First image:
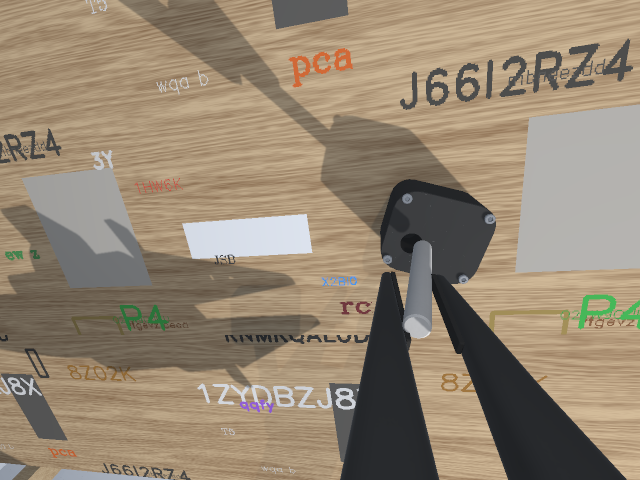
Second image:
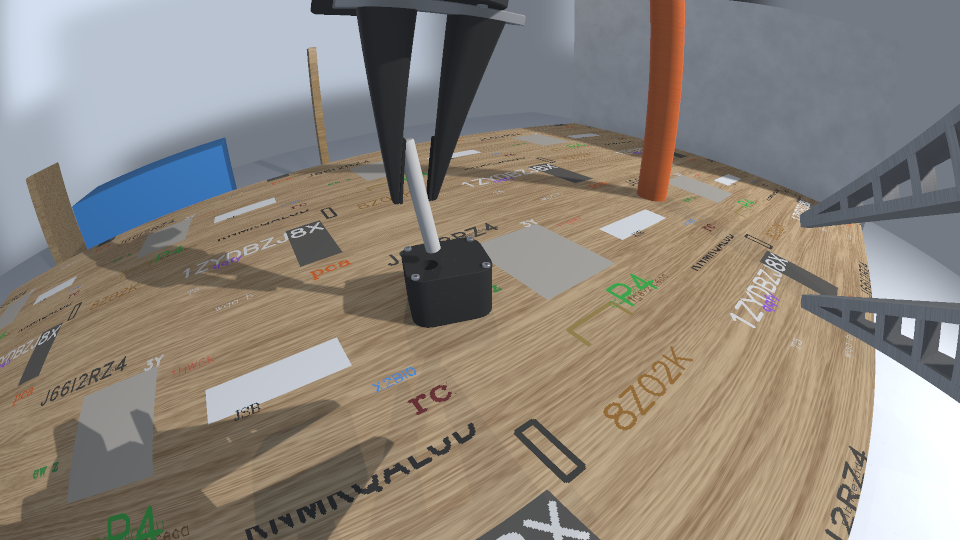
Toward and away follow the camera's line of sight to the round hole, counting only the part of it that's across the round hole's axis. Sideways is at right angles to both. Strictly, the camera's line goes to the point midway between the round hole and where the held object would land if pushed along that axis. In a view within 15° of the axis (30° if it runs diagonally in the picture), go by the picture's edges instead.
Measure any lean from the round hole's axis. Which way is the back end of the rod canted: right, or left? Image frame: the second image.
It's canted left.
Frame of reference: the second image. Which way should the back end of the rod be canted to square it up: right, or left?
It should be canted right.
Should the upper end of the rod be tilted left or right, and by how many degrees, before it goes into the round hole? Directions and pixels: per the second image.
Right, 9 degrees
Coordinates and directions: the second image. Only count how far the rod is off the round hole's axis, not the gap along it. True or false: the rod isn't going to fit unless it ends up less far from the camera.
True
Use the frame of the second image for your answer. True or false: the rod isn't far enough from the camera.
False
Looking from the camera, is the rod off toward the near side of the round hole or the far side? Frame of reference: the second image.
Far side
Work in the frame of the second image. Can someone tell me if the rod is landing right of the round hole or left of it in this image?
It's landing right of it.
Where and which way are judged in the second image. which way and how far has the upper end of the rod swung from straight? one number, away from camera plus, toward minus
-3°
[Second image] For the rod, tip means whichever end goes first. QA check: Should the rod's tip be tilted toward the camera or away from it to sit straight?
The tip should be tilted 3° toward the camera.
